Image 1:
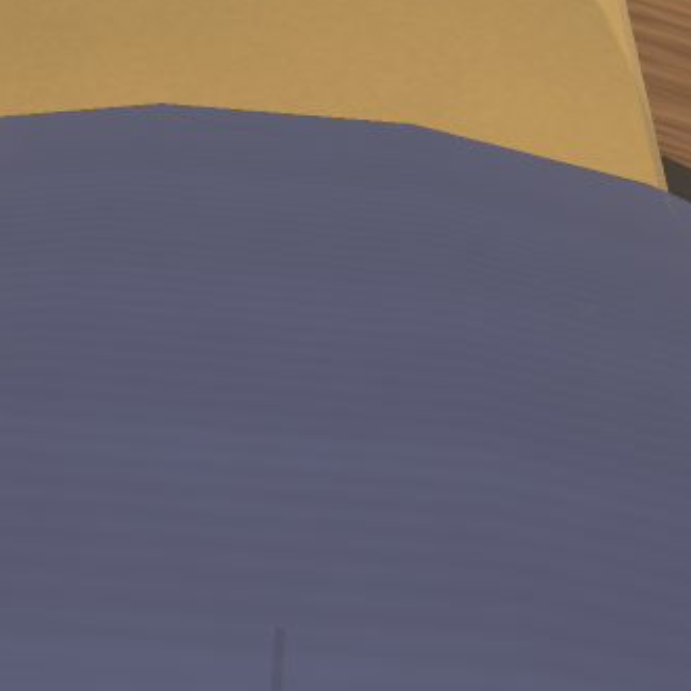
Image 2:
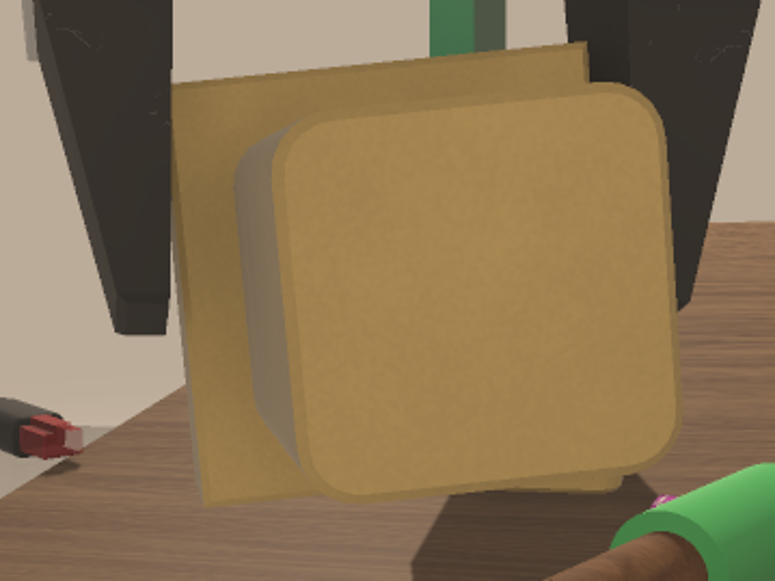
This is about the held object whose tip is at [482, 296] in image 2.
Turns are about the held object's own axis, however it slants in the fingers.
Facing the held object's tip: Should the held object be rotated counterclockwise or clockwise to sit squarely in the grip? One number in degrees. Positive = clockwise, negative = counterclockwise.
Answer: 7.0
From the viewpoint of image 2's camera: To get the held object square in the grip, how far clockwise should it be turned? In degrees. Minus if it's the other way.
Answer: 7.0
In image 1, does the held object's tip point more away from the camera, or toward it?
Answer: Away
